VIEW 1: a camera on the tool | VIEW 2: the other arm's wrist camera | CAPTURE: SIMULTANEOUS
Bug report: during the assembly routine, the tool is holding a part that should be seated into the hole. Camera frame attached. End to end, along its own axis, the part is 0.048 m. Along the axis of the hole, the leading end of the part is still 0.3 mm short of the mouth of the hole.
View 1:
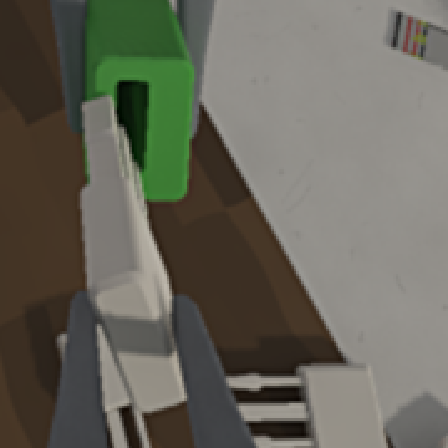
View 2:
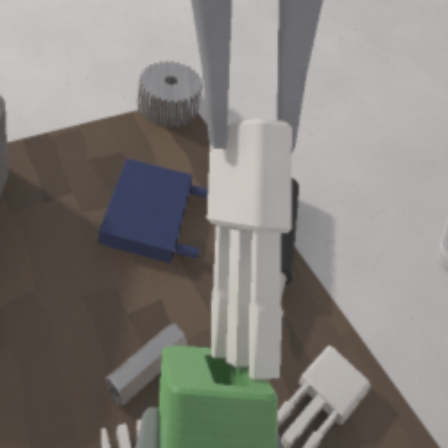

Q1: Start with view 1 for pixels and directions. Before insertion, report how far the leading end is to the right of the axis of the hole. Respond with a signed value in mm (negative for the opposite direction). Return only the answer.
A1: -4

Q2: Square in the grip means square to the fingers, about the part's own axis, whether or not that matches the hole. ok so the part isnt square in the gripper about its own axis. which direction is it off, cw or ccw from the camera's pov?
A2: ccw

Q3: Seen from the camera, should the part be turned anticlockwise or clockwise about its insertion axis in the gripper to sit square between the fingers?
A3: Clockwise

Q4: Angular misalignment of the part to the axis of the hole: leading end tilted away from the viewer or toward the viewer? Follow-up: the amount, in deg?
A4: toward, 1°

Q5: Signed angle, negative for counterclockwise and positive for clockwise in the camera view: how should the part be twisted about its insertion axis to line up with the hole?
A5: 22°

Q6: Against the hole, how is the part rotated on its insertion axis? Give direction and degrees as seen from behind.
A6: Anticlockwise 22°

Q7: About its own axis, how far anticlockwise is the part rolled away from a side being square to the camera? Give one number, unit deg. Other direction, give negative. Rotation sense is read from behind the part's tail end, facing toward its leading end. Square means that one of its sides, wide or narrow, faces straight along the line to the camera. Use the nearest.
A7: +12

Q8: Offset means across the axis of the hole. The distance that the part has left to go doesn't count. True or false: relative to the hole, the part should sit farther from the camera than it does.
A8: False

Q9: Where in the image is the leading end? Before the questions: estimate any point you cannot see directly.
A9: (110, 136)

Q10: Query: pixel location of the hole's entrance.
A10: (130, 126)

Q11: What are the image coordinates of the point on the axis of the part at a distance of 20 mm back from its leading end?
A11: (120, 208)

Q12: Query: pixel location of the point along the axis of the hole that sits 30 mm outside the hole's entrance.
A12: (151, 236)

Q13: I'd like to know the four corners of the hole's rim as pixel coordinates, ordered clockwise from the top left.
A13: (116, 79), (150, 80), (145, 173), (111, 171)

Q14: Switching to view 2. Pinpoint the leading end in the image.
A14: (243, 366)

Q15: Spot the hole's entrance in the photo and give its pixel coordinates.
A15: (225, 369)

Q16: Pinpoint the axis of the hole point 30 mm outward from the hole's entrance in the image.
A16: (230, 210)

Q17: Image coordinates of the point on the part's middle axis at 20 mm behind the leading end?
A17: (246, 258)

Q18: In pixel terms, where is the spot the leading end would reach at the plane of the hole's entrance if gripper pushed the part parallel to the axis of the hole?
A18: (243, 368)

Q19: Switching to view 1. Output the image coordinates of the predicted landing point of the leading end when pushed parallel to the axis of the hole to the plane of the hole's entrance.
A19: (110, 135)

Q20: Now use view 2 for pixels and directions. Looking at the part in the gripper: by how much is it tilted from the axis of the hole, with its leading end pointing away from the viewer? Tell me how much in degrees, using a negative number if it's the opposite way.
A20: -1
